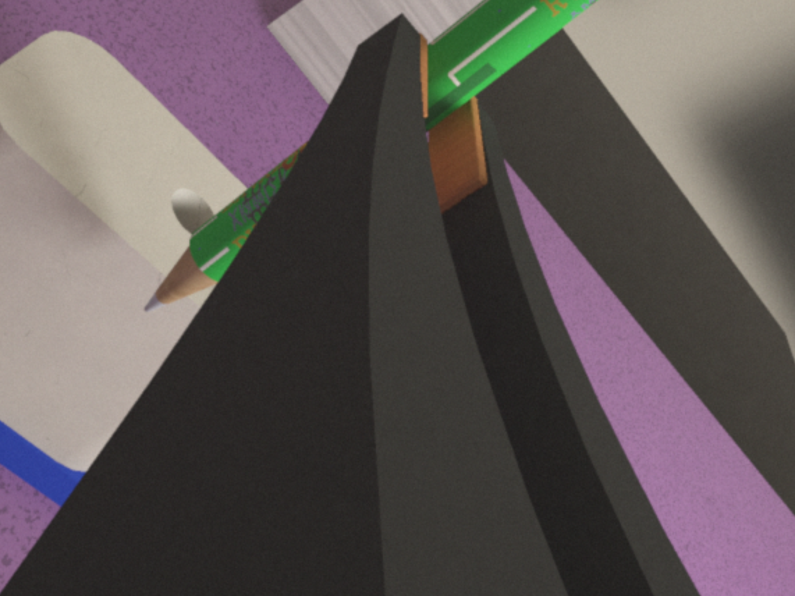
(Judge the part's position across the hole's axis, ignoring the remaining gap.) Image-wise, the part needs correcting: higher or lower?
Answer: Higher

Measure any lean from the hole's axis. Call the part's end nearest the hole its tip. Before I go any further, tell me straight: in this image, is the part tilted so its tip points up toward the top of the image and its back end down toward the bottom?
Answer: No

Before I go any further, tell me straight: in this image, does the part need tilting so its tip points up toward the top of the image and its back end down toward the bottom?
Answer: Yes

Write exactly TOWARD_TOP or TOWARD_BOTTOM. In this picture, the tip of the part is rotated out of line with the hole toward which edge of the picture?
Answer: TOWARD_BOTTOM

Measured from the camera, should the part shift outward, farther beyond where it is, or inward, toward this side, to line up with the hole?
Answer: Outward
